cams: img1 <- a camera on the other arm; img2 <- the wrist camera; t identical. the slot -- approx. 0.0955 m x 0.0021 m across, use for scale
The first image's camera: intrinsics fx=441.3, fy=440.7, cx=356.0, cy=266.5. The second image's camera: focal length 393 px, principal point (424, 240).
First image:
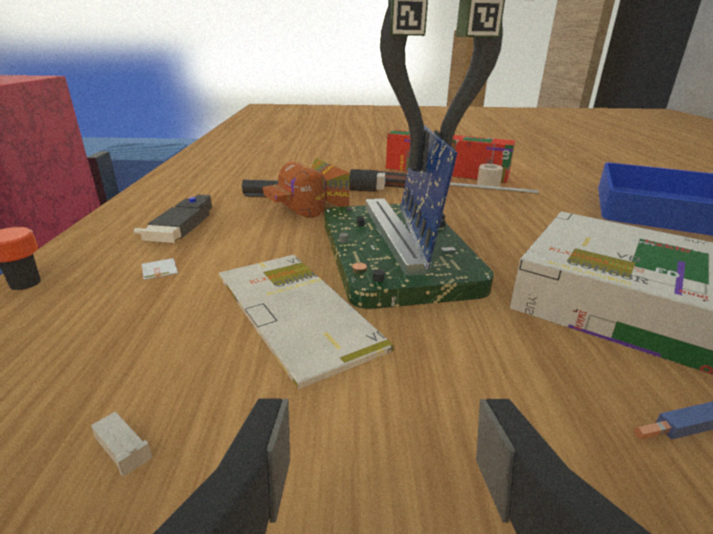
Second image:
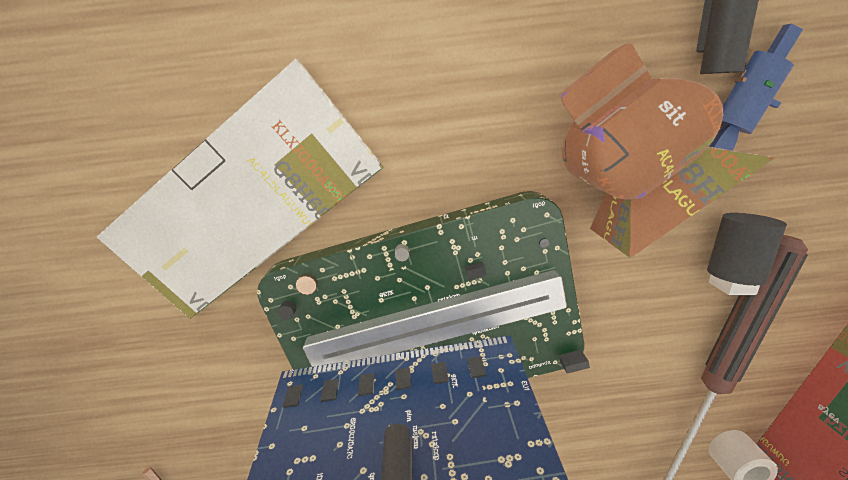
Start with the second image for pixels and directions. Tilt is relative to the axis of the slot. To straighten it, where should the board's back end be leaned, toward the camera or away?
It should be leaned toward the camera.
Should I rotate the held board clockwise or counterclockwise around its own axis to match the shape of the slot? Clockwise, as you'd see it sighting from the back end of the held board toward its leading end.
Counterclockwise
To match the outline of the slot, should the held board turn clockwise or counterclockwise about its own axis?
Counterclockwise
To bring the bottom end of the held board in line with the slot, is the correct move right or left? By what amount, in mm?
Right, 16 mm
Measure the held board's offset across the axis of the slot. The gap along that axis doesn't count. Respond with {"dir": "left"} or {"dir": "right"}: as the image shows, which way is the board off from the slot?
{"dir": "left"}
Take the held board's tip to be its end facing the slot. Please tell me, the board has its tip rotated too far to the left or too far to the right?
Too far to the left.
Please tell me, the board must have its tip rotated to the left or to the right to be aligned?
To the right.
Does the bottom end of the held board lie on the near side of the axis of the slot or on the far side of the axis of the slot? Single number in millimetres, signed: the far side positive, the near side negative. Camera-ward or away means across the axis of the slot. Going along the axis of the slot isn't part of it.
11
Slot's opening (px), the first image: (393, 225)
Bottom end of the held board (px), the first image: (412, 234)
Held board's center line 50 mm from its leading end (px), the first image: (430, 153)
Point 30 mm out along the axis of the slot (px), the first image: (396, 180)
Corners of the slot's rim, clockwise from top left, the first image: (376, 202), (379, 202), (416, 256), (413, 257)
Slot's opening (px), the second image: (433, 327)
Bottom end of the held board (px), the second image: (396, 354)
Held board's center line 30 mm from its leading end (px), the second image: (397, 417)
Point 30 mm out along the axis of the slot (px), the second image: (439, 377)
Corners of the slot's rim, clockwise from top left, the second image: (326, 354), (543, 295), (544, 300), (328, 358)
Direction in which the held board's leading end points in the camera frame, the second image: [-0.08, -0.46, 0.88]
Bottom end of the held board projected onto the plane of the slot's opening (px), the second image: (396, 352)
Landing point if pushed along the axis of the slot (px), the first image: (412, 236)
